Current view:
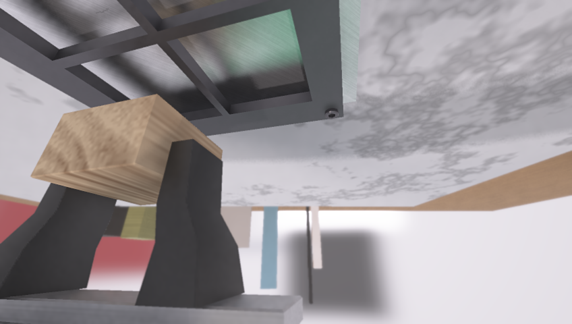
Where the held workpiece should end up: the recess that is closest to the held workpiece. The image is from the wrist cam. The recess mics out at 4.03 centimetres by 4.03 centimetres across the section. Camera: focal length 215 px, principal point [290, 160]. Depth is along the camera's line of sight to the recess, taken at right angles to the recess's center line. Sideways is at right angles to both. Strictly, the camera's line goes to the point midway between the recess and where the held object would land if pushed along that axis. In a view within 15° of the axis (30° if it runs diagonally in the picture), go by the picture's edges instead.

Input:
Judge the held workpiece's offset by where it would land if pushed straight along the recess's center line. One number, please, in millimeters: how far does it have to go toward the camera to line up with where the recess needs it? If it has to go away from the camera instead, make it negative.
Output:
+3.2 mm
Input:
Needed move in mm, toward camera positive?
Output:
3.2 mm
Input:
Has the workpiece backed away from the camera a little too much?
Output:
Yes
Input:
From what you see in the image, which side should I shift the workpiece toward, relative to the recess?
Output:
The left
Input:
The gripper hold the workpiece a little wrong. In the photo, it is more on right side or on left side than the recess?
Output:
Right side
